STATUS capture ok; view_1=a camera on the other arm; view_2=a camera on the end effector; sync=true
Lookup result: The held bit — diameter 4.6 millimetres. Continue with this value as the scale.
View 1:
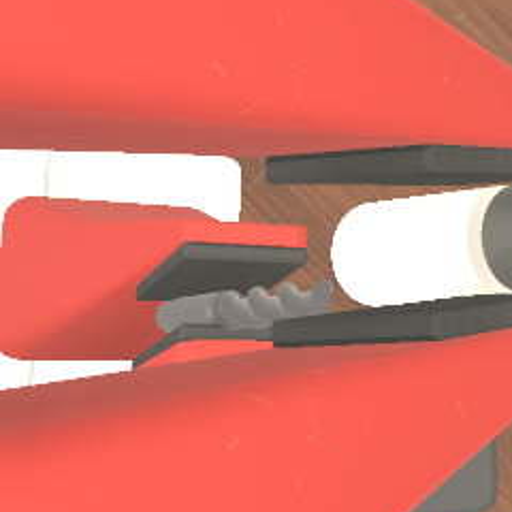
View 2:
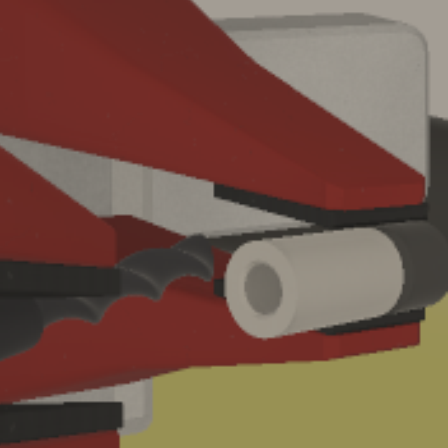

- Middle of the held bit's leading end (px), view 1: [320, 301]
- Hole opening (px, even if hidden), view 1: [376, 254]
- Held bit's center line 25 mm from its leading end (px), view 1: [251, 308]
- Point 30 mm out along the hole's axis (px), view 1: [173, 276]
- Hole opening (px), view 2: [260, 289]
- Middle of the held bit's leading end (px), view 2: [203, 257]
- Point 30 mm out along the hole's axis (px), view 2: [11, 329]
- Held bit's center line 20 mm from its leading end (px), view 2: [107, 289]
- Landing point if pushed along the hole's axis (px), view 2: [259, 249]
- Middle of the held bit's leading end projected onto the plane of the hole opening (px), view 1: [376, 296]
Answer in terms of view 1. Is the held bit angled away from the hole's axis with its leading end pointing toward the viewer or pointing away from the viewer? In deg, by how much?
22° toward
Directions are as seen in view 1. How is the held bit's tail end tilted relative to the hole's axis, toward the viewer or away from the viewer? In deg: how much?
22° away
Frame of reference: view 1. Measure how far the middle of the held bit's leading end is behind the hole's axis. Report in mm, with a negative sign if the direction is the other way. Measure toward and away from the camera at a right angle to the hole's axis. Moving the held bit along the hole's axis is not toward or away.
0
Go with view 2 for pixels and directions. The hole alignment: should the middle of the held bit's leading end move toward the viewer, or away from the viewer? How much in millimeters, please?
1 mm away
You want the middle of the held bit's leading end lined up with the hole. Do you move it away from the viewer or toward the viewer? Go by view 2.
Away
